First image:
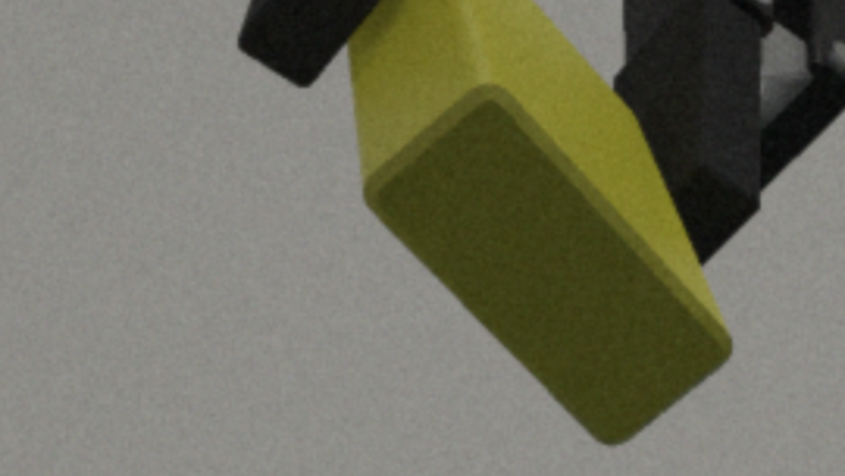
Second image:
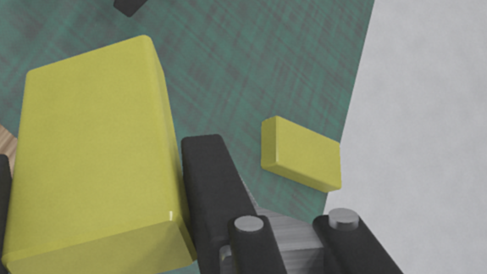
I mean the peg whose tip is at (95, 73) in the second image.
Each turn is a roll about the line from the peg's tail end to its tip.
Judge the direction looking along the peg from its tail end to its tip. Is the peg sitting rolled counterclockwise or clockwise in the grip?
counterclockwise

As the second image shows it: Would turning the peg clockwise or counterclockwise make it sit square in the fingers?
clockwise

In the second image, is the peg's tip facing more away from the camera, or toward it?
away

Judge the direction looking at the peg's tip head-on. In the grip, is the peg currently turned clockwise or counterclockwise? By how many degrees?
14 deg clockwise

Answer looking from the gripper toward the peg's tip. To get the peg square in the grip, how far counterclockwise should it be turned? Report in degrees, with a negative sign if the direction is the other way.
-14
